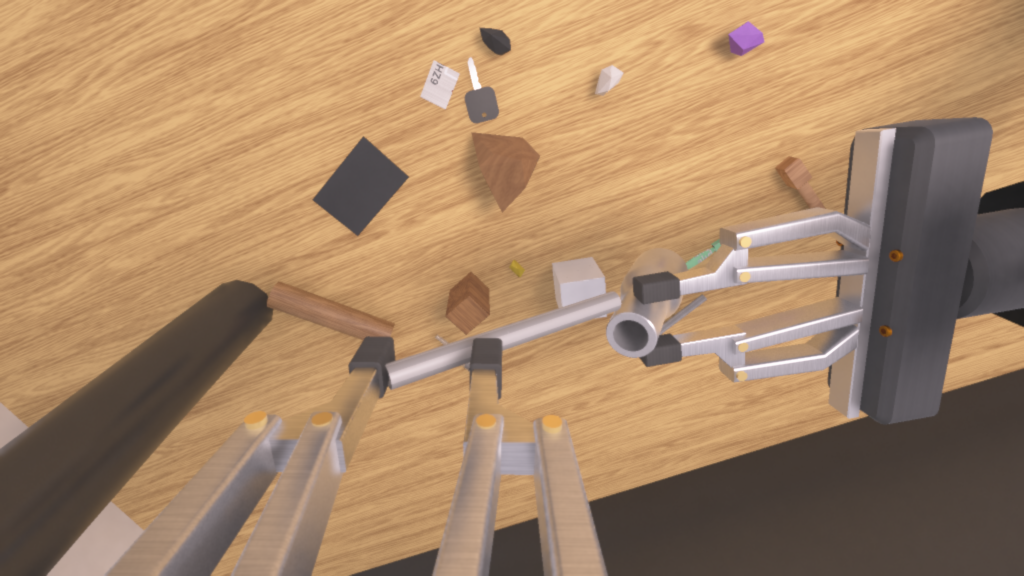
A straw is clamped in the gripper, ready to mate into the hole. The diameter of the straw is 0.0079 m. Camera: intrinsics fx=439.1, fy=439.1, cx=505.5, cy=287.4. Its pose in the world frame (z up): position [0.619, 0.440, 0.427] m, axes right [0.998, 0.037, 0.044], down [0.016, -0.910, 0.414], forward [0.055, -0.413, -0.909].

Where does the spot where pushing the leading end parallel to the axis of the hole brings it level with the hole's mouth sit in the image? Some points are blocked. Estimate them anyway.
[618, 294]

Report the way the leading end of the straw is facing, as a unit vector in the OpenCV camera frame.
[0.85, -0.23, 0.47]

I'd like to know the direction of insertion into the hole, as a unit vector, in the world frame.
[0.48, 0.00, -0.88]

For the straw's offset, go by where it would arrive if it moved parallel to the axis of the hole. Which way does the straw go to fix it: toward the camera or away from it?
Away from the camera, 15 mm.

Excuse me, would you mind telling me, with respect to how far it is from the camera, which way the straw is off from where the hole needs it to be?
Too near the camera

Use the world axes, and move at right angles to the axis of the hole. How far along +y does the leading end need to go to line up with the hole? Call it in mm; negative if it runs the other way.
-18

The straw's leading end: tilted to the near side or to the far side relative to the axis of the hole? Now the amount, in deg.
Near side, 13 degrees

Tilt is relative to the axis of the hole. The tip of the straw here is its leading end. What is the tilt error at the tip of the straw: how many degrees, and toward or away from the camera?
13° toward the camera

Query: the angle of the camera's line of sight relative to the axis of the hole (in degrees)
29 degrees

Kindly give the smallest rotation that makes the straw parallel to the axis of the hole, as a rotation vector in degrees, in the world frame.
[-3, 32, -1]

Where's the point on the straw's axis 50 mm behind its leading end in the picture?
[506, 337]

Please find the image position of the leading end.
[613, 300]

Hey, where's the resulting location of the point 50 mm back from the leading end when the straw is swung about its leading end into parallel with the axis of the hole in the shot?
[574, 363]

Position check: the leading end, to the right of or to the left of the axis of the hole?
Left

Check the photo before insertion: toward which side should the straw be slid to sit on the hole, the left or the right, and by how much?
The right, 12 mm

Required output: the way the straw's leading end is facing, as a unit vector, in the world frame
[0.87, 0.05, -0.49]

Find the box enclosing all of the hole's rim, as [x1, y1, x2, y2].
[613, 320, 648, 351]

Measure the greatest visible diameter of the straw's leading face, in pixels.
20 px

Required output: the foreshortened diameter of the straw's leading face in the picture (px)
13 px

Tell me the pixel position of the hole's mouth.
[630, 335]
